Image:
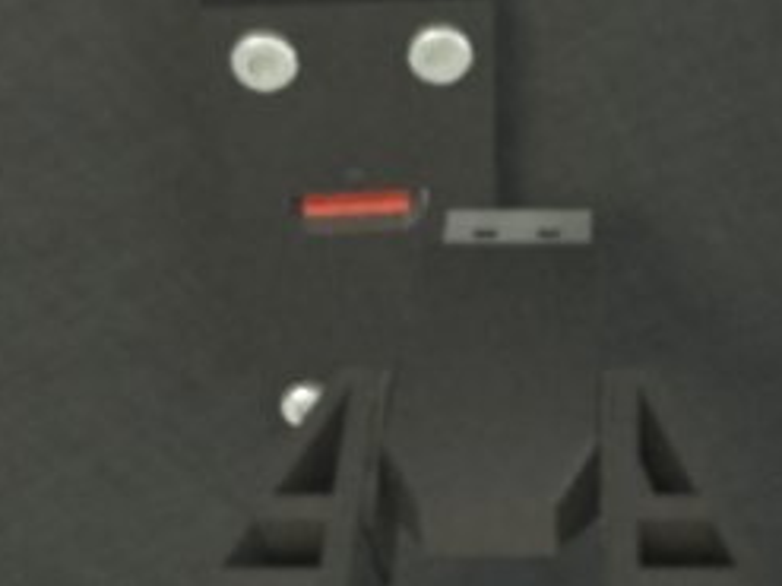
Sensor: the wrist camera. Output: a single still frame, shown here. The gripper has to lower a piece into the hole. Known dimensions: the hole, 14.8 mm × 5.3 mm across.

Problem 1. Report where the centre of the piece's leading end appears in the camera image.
(520, 227)
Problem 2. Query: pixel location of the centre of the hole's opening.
(357, 212)
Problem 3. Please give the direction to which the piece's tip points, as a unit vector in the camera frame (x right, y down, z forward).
[0.00, -0.65, 0.76]
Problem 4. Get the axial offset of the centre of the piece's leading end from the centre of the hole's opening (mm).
15
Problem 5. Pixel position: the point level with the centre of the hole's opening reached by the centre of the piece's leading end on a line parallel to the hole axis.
(503, 143)
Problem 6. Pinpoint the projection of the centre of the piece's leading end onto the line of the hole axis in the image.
(364, 300)
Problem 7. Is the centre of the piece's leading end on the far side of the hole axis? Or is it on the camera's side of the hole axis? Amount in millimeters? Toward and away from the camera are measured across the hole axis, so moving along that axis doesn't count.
7 mm to the camera's side
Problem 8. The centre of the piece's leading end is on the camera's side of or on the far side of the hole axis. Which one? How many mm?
7 mm to the camera's side
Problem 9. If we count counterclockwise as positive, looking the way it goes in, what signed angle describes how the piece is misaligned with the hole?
3.2°
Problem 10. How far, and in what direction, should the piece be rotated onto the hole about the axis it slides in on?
3.2 degrees clockwise
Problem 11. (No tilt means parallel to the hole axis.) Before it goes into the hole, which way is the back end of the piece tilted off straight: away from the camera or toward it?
The back end is tilted 3.7° toward the camera.
